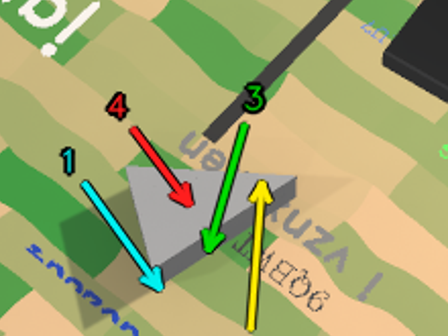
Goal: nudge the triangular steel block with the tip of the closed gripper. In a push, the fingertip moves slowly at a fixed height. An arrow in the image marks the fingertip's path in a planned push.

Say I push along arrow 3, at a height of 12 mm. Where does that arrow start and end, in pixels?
From (244, 125) to (208, 249)

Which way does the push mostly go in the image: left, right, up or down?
down

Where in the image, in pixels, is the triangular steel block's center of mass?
(192, 213)

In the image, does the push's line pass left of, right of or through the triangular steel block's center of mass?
Right of it

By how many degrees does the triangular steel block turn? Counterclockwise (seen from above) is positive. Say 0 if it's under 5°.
-64
